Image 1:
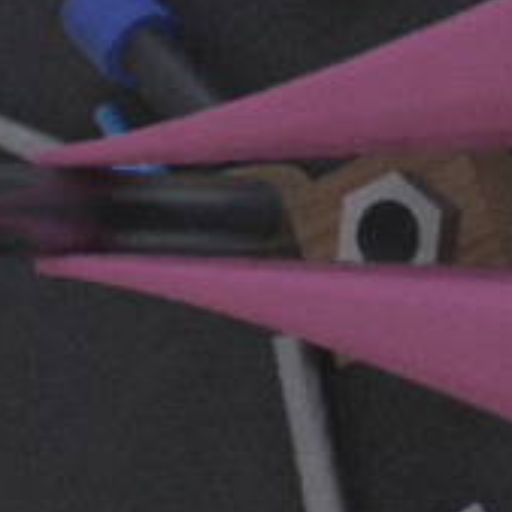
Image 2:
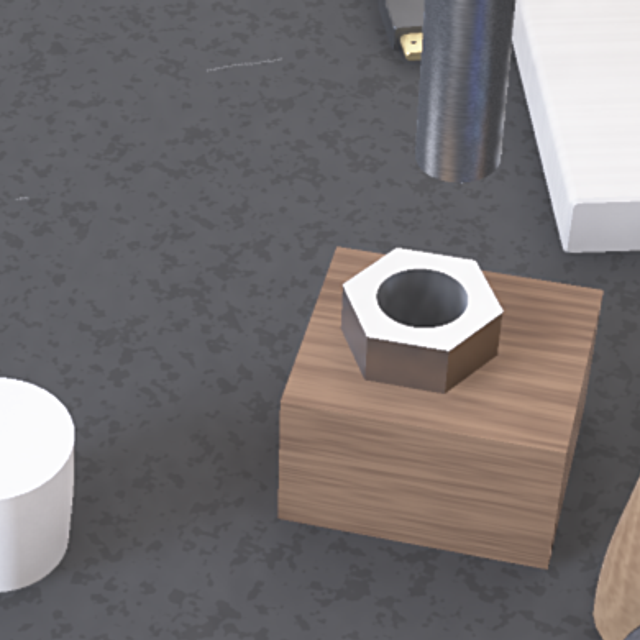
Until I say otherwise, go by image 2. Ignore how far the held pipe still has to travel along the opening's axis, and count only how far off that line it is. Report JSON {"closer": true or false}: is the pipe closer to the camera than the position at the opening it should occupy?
{"closer": true}
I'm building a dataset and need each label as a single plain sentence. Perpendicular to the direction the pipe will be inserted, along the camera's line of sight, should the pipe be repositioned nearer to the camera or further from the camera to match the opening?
It should be repositioned further from the camera.
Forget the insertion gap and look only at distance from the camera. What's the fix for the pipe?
Move it away from the camera.
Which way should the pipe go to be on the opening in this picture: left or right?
left
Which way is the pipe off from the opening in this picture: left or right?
right
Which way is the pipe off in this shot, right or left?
It's off to the right.
